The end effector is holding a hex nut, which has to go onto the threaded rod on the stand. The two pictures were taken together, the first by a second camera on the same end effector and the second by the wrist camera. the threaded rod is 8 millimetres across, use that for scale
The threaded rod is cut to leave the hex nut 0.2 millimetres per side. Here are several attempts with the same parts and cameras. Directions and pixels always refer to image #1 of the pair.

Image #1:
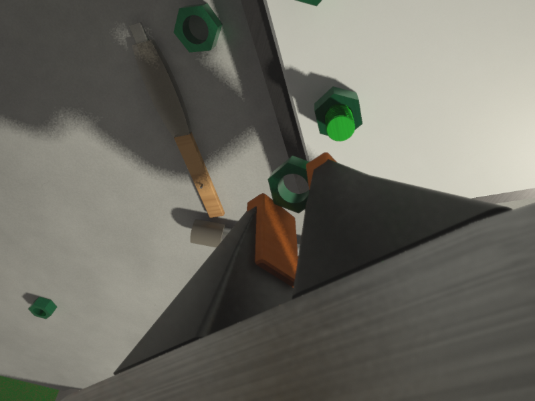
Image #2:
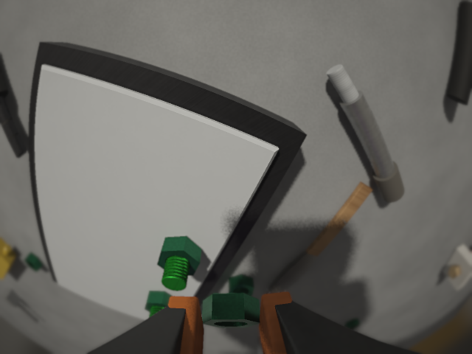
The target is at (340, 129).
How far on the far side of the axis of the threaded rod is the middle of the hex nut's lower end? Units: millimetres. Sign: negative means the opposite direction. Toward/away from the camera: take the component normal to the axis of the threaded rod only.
12

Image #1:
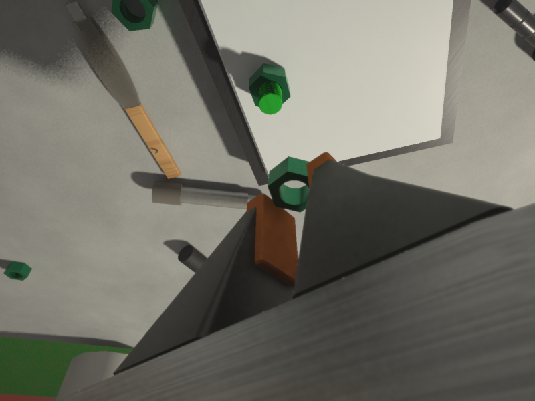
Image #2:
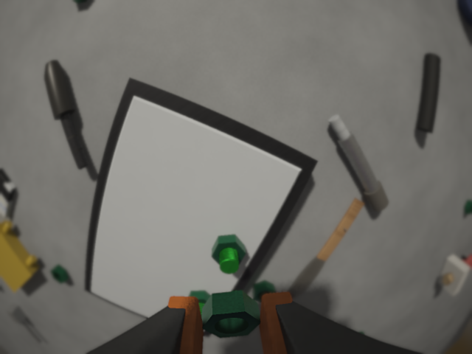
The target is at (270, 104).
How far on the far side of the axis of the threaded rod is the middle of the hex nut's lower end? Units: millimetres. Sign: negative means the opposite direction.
7

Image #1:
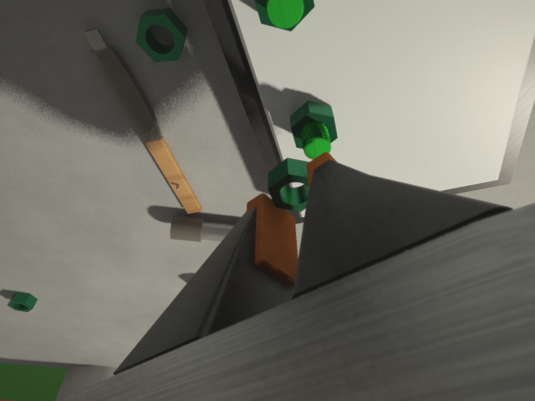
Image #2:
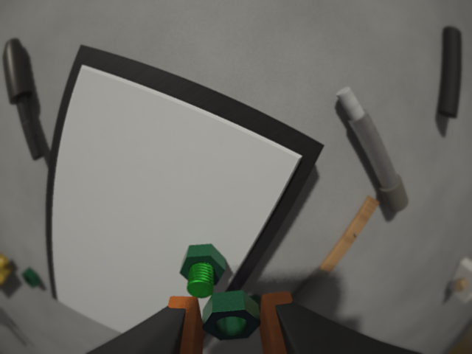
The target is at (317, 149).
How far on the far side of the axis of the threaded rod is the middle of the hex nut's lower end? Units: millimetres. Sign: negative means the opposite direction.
4

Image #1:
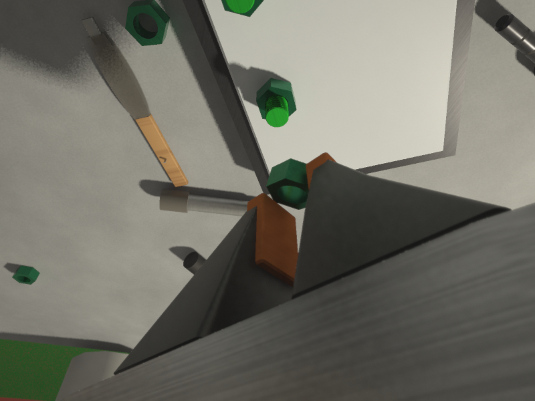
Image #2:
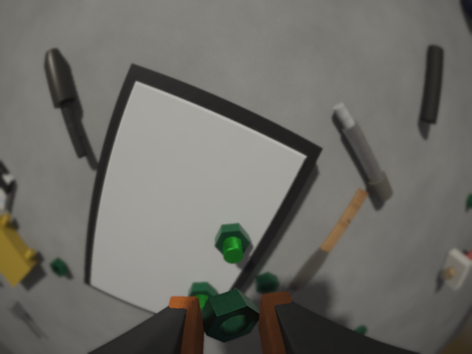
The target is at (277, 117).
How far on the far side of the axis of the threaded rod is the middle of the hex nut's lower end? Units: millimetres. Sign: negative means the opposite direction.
1
